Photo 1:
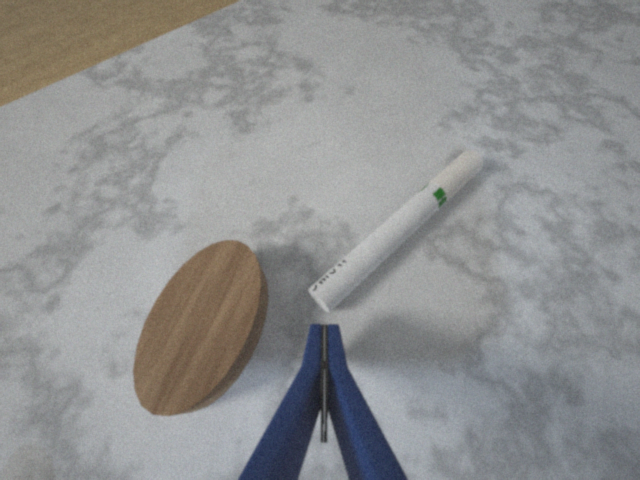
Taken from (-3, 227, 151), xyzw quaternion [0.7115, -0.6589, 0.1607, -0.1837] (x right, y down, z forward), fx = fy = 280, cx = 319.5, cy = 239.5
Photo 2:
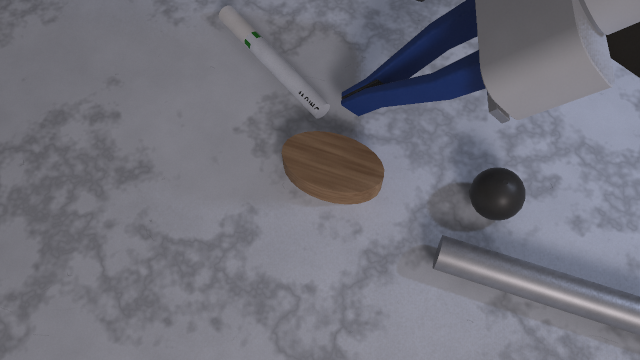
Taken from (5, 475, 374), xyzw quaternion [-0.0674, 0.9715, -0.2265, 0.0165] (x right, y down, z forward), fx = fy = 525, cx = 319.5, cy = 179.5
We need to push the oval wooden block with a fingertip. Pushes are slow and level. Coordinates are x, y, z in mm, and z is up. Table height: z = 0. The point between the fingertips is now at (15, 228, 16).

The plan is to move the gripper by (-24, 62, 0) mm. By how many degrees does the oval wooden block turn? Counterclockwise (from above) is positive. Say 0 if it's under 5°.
-30

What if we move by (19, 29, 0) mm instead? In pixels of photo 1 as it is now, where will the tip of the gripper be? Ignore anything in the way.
(269, 298)

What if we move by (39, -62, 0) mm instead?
(451, 273)

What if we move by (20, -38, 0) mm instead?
(406, 307)

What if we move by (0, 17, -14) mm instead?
(290, 345)

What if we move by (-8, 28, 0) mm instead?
(261, 357)
